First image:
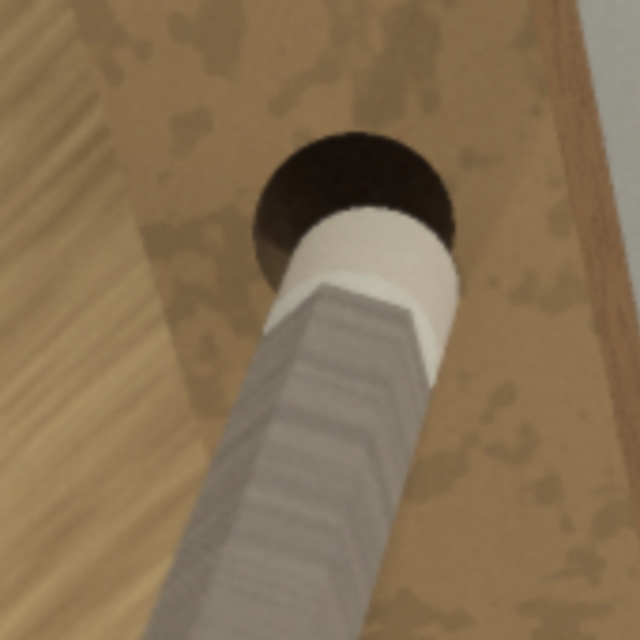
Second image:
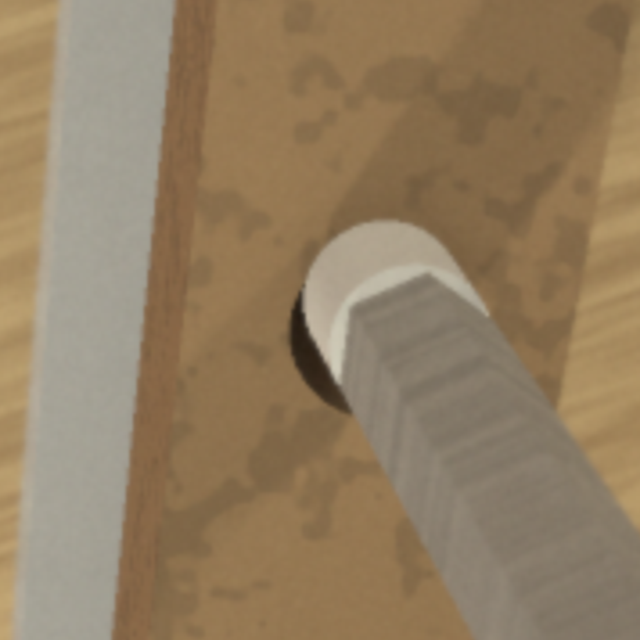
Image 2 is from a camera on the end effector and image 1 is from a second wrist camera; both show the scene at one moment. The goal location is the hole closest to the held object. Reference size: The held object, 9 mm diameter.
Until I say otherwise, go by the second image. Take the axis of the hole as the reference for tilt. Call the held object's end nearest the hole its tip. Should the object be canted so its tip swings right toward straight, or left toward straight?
Right
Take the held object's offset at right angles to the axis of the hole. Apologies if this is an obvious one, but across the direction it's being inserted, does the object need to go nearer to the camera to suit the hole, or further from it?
further
